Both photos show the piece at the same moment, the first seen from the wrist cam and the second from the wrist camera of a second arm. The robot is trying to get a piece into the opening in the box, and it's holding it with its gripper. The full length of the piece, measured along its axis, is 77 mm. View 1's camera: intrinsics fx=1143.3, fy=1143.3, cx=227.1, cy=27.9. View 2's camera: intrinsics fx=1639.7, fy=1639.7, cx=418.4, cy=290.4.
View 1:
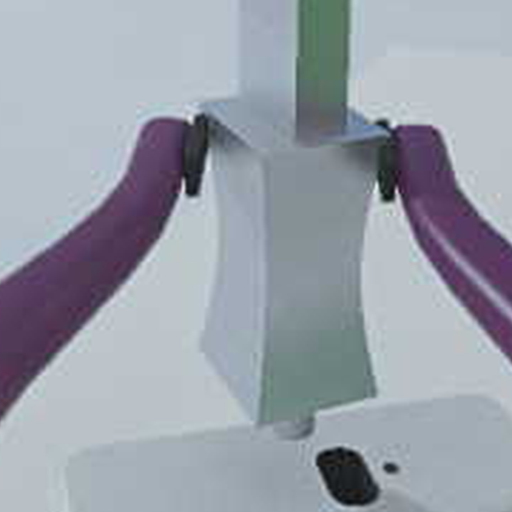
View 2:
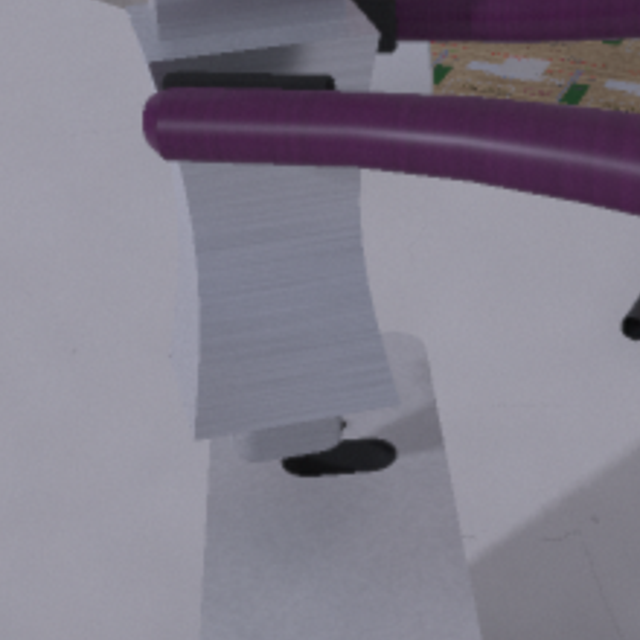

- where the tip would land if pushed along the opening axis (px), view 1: (283, 460)
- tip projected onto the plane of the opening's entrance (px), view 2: (292, 500)
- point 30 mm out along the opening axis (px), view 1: (354, 279)
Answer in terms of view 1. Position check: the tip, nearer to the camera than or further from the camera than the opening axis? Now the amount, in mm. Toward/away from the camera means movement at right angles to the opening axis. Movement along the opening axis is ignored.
2 mm further
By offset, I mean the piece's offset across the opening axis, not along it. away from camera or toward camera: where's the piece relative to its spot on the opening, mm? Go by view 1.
away from camera, 2 mm
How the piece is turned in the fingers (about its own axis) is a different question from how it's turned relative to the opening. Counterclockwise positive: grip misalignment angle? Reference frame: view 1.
+27°
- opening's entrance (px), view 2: (339, 457)
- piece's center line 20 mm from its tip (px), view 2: (270, 264)
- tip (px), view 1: (284, 417)
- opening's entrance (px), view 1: (347, 475)
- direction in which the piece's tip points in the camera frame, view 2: [0.05, 0.90, 0.44]
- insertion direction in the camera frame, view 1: [0.00, 0.96, 0.29]
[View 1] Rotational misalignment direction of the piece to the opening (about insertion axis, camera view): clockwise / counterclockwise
counterclockwise
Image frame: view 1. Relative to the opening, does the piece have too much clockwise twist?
No.
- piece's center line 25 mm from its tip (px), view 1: (287, 253)
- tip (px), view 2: (287, 442)
